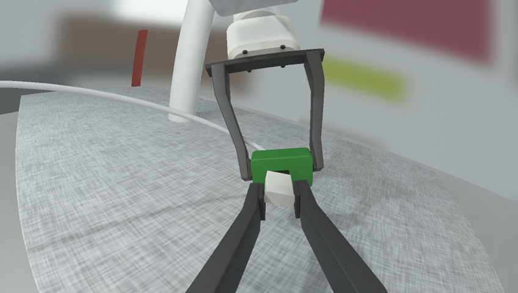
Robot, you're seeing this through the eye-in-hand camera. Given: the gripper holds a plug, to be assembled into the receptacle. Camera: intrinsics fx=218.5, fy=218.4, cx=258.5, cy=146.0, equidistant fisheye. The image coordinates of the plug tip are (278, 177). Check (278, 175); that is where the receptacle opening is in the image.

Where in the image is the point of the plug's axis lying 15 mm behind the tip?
(278, 188)
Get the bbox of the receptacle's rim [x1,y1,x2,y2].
[266, 169, 289, 180]
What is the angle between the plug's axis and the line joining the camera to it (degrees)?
26.9°
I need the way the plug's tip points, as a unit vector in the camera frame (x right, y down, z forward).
[0.05, -0.32, 0.95]
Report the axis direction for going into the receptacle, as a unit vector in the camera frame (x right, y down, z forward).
[0.05, -0.37, 0.93]
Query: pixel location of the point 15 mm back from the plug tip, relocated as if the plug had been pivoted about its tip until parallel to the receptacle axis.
(278, 189)
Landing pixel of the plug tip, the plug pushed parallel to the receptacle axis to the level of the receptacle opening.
(277, 167)
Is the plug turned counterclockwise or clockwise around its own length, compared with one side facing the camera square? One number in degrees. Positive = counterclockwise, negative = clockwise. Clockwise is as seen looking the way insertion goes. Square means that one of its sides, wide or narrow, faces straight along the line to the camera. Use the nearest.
-16.4
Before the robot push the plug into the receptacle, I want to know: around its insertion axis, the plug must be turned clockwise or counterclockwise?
Counterclockwise
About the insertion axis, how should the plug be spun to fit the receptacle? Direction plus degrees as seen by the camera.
CCW 16.3°
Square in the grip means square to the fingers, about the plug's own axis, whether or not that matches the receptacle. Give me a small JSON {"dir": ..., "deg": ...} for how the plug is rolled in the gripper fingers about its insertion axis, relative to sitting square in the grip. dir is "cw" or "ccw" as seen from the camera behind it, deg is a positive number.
{"dir": "cw", "deg": 16.3}
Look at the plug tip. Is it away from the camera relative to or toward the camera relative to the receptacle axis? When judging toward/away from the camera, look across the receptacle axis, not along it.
Toward
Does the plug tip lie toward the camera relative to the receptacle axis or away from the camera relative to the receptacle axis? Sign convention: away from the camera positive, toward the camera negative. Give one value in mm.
-6.4
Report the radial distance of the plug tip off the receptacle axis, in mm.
6.4 mm
